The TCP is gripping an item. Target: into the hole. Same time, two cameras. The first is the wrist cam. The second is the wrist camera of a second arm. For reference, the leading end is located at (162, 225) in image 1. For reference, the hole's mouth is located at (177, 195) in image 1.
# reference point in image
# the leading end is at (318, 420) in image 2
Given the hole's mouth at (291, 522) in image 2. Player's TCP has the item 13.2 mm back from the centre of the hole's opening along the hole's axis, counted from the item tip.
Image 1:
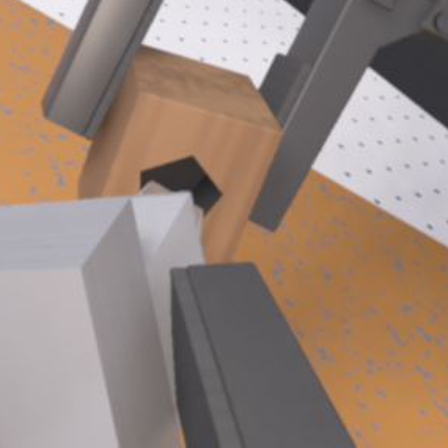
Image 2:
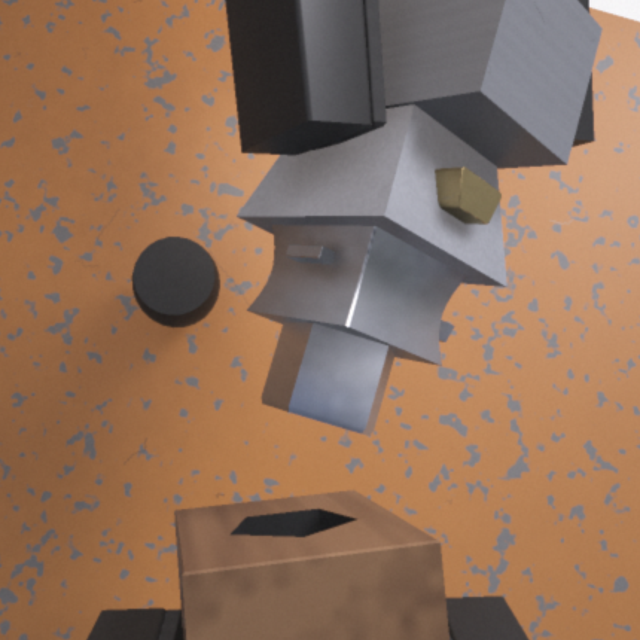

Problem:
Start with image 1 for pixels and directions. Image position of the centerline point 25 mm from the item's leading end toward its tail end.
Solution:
(123, 294)
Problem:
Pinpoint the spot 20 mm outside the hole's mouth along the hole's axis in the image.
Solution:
(193, 255)
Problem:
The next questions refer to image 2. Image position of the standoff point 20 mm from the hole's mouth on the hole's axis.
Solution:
(279, 374)
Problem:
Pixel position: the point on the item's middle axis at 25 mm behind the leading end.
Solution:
(368, 248)
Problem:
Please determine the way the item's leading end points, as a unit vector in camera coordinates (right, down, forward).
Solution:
[-0.28, 0.95, -0.11]
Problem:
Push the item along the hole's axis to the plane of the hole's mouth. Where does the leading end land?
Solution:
(326, 518)
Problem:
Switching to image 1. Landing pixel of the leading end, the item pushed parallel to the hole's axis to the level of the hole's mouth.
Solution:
(154, 188)
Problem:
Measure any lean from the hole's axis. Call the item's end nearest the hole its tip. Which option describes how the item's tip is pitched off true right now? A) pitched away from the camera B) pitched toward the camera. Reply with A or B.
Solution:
A
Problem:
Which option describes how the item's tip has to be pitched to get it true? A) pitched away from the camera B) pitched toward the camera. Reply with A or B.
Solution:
B
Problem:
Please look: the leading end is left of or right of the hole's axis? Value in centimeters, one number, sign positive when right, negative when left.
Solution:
-0.4
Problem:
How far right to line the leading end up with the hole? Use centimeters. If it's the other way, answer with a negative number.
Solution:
+0.4
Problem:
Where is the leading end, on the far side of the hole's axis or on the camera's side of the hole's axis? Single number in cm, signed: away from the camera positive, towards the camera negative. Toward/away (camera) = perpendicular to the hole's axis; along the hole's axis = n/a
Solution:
-0.3
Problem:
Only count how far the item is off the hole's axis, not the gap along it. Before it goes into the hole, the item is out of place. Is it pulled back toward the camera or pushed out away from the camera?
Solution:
Pulled back
